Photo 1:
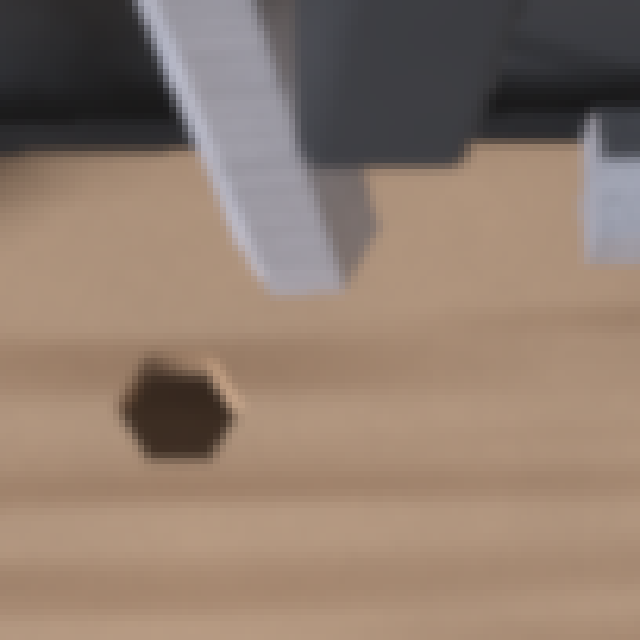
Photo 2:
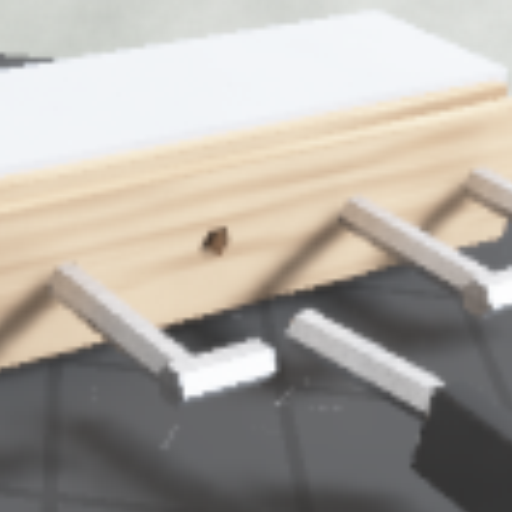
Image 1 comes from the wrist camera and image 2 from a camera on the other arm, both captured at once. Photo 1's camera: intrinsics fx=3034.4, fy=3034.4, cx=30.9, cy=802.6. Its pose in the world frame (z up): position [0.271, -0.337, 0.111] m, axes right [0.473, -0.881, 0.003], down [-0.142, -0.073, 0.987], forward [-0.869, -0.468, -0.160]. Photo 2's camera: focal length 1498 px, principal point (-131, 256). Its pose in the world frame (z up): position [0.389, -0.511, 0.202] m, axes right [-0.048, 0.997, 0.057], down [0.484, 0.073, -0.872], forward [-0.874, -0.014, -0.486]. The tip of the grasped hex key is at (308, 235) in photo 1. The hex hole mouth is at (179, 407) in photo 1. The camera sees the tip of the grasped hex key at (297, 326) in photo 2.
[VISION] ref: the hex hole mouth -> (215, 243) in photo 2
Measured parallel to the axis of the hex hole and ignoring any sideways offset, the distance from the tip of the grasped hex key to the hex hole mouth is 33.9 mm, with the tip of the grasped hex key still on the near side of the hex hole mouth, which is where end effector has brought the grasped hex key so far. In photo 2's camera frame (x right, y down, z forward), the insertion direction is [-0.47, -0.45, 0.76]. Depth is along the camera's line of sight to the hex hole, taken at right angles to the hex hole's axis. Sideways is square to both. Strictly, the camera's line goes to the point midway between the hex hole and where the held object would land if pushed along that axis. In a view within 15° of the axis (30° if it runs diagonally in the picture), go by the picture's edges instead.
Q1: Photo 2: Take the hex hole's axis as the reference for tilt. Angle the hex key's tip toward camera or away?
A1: away
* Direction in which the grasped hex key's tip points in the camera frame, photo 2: [-0.60, -0.41, 0.69]
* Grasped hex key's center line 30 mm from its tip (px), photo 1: (238, 27)
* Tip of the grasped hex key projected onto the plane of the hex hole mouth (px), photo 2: (188, 249)

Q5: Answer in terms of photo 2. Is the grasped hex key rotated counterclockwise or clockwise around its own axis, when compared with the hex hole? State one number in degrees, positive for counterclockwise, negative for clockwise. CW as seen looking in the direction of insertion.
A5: 0

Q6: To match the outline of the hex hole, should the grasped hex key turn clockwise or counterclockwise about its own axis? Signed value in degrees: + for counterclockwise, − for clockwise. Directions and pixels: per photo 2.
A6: 0
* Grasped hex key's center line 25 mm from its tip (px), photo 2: (404, 386)
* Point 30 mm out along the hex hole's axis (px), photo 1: (177, 259)
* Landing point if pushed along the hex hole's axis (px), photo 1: (288, 407)
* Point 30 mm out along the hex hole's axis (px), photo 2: (311, 309)

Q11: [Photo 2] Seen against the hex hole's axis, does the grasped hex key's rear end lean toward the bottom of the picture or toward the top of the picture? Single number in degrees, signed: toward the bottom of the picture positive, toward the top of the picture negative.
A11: -5

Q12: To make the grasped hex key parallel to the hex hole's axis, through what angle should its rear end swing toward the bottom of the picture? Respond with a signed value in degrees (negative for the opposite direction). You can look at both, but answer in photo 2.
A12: +5

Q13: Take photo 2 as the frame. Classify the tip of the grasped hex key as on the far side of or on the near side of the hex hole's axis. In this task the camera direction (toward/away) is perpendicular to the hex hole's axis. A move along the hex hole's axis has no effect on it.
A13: Near side

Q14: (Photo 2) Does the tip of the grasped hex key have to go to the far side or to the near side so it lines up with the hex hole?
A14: Far side

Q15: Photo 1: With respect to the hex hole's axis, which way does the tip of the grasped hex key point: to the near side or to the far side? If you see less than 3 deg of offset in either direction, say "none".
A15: none
